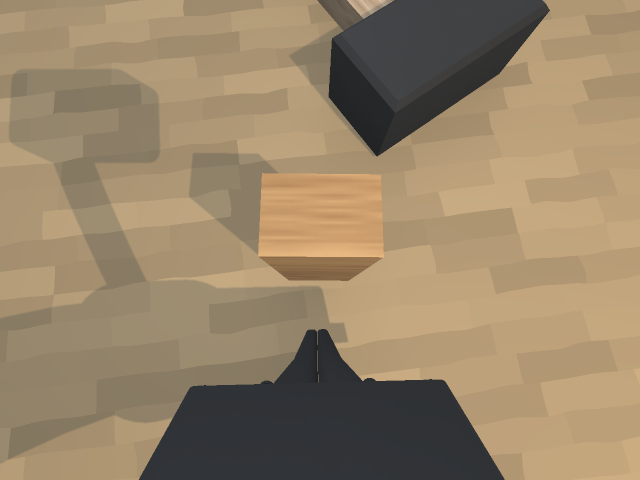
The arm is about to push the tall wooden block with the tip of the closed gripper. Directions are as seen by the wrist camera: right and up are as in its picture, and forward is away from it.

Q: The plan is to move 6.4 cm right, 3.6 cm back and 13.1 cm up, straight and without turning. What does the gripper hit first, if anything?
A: The tall wooden block
